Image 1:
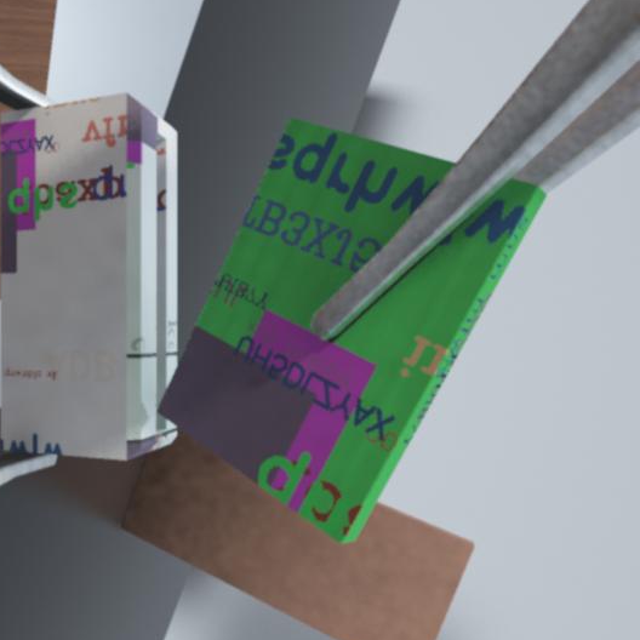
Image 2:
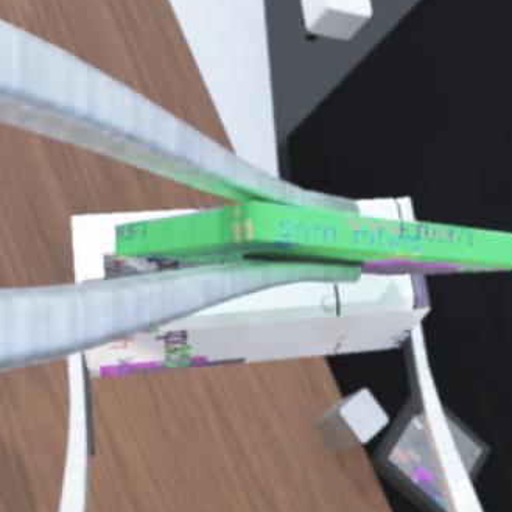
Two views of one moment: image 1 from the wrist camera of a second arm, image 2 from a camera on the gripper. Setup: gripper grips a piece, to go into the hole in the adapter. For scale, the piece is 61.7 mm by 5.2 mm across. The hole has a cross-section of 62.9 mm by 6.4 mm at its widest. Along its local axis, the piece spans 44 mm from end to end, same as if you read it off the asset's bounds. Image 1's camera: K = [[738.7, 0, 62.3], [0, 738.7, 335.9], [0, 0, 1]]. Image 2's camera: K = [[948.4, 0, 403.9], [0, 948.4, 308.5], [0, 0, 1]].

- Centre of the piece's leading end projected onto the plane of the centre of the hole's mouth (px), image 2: [258, 281]
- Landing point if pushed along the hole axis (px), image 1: [152, 276]
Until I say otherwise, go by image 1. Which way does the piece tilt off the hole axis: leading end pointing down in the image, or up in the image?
Up
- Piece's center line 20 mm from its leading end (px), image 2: [328, 247]
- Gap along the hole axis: 15.5 mm
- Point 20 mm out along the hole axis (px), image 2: [269, 216]
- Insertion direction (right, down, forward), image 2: [-0.24, 0.33, 0.91]
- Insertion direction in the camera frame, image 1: [-0.89, 0.00, 0.46]
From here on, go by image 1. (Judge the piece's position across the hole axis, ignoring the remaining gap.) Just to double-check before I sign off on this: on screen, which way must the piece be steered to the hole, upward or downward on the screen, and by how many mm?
Downward, 1.4 mm
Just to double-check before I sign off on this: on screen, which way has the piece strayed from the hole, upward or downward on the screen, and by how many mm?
Upward, 1.4 mm
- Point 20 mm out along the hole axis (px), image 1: [256, 279]
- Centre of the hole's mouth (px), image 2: [259, 256]
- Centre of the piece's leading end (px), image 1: [226, 273]
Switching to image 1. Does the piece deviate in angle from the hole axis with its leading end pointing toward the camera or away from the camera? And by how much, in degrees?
23 deg away
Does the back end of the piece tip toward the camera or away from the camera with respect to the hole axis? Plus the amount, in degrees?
23 deg toward
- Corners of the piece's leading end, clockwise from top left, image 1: [290, 117], [303, 126], [171, 412], [155, 411]
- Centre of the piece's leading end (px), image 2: [266, 253]
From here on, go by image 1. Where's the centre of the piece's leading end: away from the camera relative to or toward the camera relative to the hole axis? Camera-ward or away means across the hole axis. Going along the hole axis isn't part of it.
Toward
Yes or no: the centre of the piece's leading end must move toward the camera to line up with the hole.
No
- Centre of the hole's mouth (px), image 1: [161, 283]
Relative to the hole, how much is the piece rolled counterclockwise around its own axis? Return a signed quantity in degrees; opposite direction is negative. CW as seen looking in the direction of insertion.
-2
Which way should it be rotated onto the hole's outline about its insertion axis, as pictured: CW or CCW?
CCW
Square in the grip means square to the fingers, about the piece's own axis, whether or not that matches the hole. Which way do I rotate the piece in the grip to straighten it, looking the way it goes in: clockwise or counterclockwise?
counterclockwise
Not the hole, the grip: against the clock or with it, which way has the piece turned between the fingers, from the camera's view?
with
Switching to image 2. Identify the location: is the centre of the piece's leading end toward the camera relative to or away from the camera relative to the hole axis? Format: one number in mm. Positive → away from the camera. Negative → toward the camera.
-5.7
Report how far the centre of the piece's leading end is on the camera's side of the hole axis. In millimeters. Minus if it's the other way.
+5.7
